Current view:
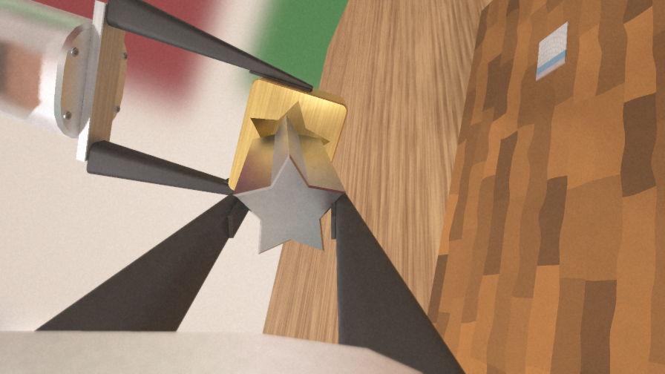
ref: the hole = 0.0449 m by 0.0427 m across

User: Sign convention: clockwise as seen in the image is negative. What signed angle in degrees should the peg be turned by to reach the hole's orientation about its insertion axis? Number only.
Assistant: -16

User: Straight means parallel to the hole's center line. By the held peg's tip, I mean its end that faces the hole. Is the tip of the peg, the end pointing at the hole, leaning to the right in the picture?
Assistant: No

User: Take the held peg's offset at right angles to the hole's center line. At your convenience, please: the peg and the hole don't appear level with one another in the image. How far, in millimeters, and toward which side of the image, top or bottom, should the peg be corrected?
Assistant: Toward the top, 3.0 mm
